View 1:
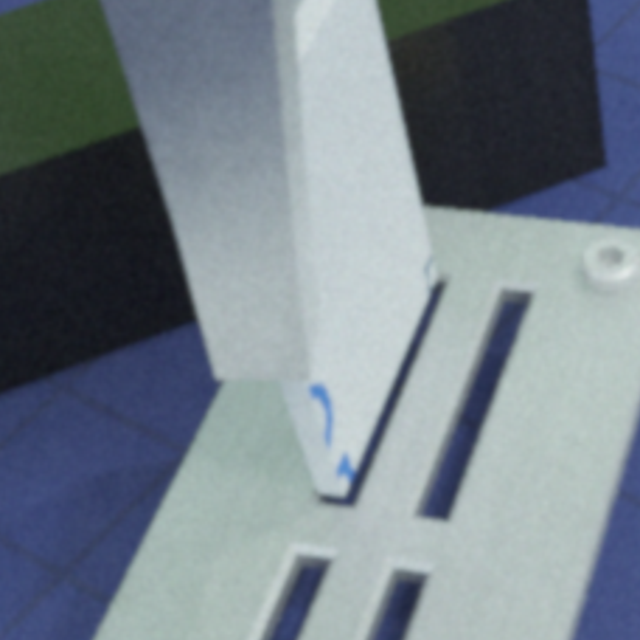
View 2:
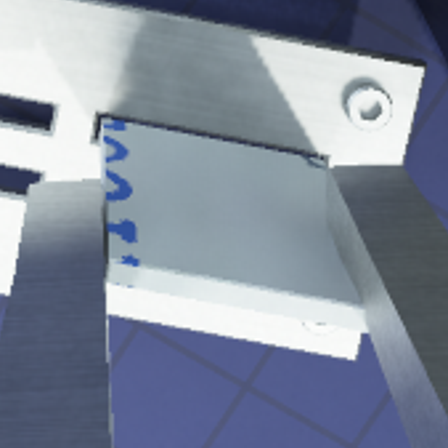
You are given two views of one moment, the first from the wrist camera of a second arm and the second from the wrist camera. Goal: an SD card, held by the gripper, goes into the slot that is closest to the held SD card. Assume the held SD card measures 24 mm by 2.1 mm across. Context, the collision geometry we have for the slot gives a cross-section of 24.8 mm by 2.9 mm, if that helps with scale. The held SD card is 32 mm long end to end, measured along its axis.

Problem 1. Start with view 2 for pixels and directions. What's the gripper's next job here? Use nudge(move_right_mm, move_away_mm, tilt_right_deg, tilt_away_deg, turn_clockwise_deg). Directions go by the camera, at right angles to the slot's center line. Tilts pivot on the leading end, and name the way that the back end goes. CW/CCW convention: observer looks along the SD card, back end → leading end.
nudge(-0.2, 0.3, 0, 0, 0)
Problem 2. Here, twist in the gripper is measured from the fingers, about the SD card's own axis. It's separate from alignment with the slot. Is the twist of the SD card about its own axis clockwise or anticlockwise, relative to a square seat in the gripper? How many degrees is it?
Clockwise, 14.3°
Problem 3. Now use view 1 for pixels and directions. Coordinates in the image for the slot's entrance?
(384, 382)
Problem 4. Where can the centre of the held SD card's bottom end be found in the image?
(380, 380)
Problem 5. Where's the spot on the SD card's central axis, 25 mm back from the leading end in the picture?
(311, 134)
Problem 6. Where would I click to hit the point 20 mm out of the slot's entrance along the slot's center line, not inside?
(332, 192)
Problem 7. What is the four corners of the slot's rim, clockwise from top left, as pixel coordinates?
(414, 273), (446, 277), (351, 504), (316, 498)
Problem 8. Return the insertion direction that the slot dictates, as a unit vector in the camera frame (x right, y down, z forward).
[0.07, 0.61, 0.79]
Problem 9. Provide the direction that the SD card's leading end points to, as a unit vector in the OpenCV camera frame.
[0.07, 0.61, 0.79]
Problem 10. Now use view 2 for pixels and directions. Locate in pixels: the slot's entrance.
(209, 149)
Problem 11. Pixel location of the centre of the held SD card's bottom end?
(210, 147)
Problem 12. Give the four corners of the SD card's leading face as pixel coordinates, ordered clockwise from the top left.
(102, 117), (322, 158), (317, 177), (99, 135)
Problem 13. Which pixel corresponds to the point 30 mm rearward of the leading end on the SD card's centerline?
(253, 287)
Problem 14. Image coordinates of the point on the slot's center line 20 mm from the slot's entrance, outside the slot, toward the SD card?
(235, 233)
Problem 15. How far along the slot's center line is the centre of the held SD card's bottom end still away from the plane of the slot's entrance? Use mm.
0.1 mm
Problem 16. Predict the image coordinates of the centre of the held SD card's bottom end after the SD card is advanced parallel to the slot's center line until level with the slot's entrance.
(210, 146)
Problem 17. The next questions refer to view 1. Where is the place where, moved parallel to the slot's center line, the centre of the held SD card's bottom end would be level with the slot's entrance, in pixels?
(381, 381)
